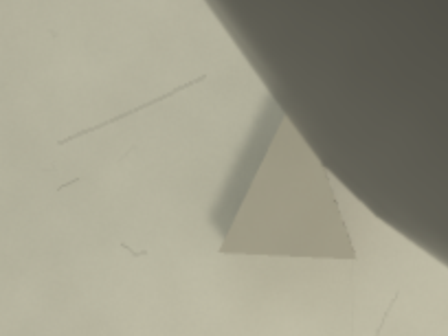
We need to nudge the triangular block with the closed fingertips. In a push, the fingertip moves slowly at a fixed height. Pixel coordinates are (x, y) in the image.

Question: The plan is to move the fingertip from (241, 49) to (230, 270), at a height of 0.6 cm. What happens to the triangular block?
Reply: It slides, and turns counterclockwise by about 20° (seen from above).
